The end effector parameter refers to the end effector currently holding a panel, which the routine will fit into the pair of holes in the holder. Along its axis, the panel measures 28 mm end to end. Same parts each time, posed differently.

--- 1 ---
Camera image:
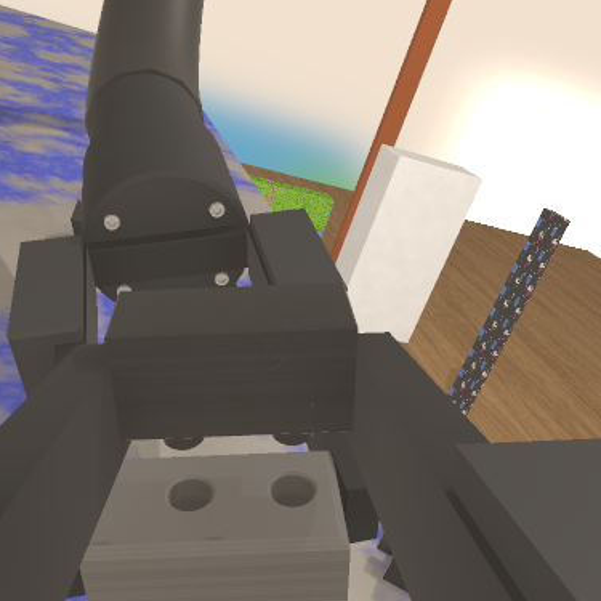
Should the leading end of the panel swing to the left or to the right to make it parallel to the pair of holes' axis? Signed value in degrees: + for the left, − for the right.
0.0
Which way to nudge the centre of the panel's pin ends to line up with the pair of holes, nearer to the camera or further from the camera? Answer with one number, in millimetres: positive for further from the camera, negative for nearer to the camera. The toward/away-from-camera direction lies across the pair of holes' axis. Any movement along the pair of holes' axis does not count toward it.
0.0
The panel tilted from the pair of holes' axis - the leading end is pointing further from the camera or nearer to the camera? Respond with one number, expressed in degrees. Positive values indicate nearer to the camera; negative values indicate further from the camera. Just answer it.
0.0
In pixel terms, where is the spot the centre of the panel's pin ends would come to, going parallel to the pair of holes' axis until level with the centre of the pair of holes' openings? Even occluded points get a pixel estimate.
(241, 490)

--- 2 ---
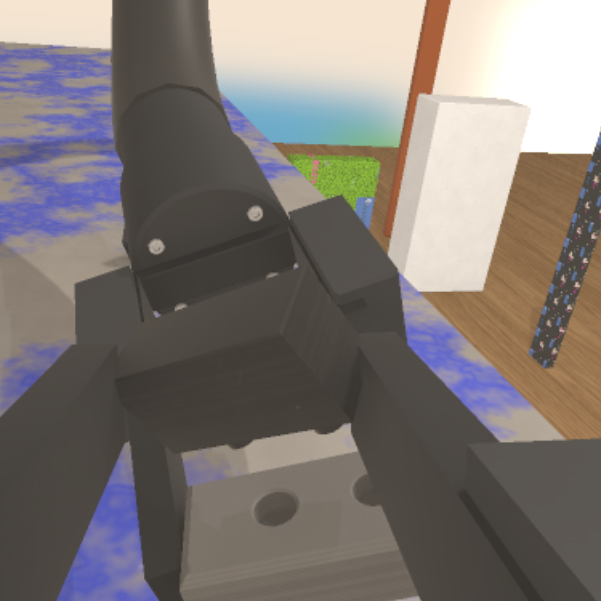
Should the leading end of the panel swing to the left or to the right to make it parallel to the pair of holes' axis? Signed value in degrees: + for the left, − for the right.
20.6
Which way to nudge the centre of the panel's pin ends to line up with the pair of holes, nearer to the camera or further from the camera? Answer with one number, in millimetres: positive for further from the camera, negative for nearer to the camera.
-1.8
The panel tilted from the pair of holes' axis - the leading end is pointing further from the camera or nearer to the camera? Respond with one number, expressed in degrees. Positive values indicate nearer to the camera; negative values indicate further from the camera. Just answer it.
-0.1
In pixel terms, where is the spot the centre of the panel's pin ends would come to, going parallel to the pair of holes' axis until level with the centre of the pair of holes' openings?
(306, 494)

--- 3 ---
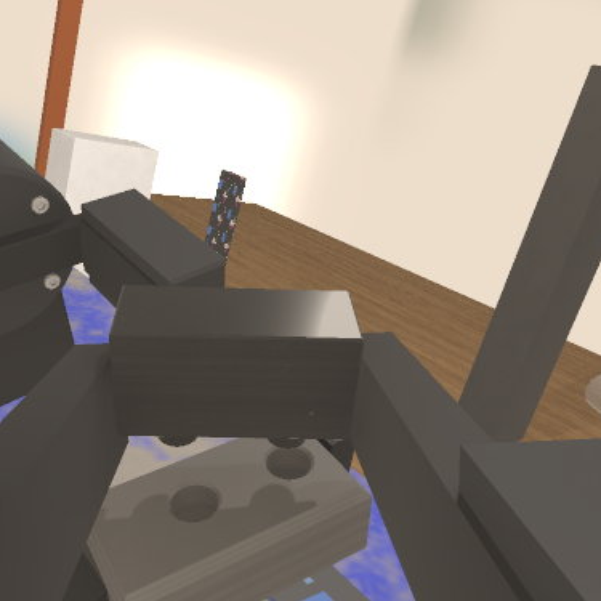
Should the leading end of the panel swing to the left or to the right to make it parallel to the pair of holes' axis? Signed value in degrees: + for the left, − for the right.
-3.3
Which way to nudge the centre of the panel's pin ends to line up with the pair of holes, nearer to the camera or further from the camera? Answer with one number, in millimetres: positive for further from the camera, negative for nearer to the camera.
-4.8
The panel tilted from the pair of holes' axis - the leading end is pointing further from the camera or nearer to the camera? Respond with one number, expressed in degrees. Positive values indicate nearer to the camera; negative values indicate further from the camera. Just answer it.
-0.6
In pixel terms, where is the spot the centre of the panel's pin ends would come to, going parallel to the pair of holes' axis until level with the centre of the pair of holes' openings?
(233, 462)

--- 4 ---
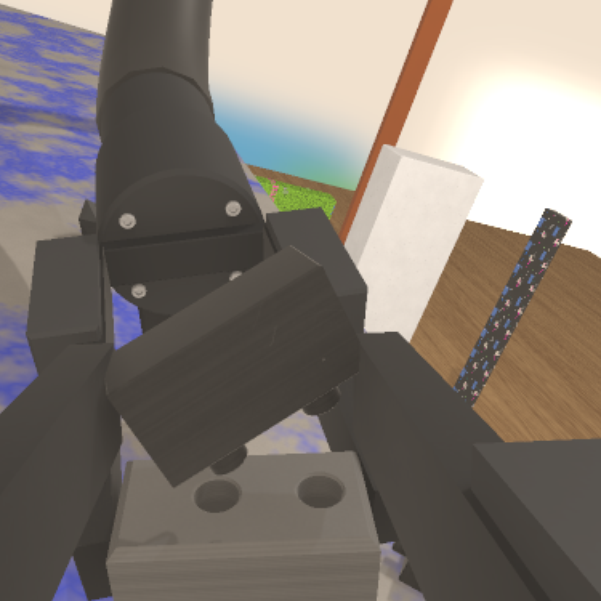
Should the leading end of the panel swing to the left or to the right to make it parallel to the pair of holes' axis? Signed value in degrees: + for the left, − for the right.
25.2
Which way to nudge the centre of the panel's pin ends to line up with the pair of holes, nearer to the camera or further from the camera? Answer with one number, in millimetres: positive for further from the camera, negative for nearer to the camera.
-0.9
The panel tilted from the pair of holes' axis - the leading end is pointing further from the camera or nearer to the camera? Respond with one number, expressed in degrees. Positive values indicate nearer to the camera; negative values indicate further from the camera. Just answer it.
2.3
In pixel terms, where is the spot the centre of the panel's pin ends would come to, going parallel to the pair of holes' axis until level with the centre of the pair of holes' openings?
(277, 488)

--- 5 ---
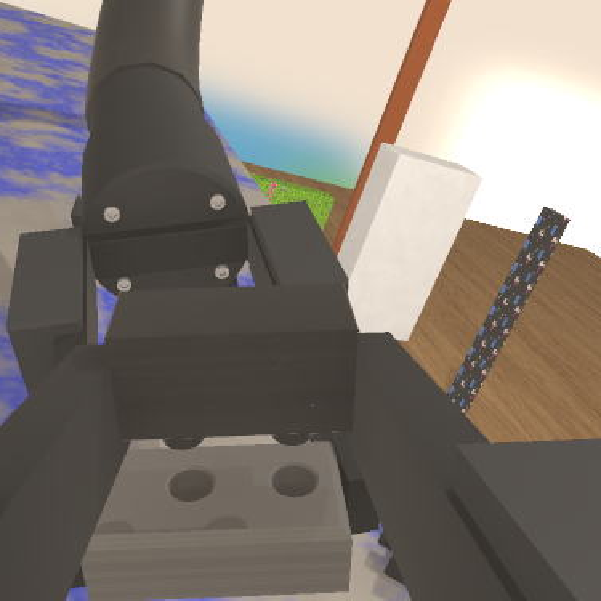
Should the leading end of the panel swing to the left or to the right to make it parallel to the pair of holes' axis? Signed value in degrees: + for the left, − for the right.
-0.1
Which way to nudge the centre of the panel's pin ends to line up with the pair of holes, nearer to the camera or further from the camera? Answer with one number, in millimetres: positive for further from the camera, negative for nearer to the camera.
0.1
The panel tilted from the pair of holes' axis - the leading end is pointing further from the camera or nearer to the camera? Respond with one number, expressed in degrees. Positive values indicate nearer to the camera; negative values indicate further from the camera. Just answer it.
-0.2
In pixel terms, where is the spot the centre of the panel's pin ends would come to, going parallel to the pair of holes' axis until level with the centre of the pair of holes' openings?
(240, 481)

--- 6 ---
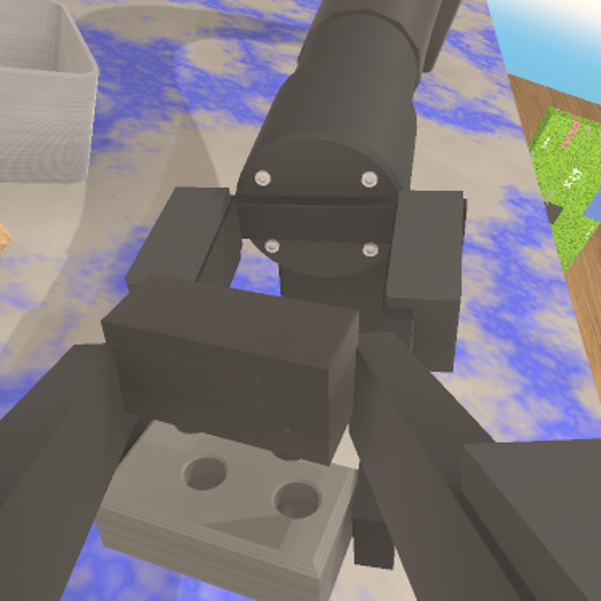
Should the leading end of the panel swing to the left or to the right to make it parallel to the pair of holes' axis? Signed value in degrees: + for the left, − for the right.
-0.2
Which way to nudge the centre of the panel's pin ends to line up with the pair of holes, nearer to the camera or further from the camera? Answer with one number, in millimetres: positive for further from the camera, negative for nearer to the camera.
0.0
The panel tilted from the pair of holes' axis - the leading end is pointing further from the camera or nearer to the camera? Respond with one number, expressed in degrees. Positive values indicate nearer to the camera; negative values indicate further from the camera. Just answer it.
0.0
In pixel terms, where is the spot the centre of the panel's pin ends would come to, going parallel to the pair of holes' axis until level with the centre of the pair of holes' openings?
(247, 484)

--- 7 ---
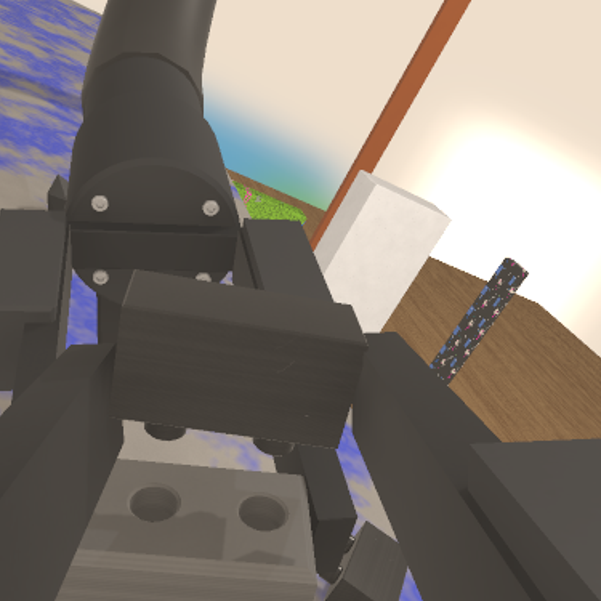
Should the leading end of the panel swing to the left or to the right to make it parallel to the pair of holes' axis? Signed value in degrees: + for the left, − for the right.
-3.4
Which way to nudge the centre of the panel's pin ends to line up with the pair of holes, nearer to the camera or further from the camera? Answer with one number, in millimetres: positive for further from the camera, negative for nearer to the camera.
-6.3
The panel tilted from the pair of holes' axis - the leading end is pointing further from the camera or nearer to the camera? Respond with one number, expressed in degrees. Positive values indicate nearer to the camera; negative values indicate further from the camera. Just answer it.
4.1
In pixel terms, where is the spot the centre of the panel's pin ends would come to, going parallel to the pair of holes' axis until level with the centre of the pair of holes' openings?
(212, 482)

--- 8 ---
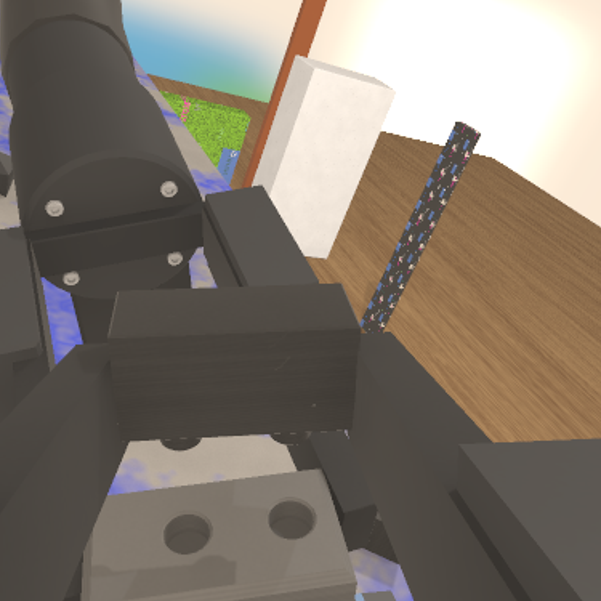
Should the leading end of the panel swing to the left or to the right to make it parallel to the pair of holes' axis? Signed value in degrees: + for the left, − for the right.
-0.5
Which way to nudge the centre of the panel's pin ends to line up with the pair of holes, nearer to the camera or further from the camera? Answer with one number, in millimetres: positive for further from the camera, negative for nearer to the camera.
-8.1
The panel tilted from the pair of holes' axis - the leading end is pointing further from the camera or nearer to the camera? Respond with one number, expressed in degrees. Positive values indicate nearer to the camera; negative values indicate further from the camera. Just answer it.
7.3
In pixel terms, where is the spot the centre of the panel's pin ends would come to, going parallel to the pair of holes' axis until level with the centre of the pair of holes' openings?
(237, 490)
